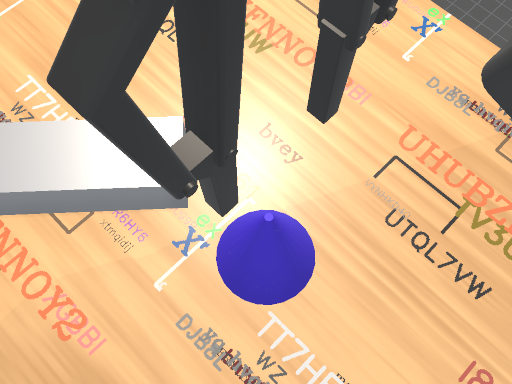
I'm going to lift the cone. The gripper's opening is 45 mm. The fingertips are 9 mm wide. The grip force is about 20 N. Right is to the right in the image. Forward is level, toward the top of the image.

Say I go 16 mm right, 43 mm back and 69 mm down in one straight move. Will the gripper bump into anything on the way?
No
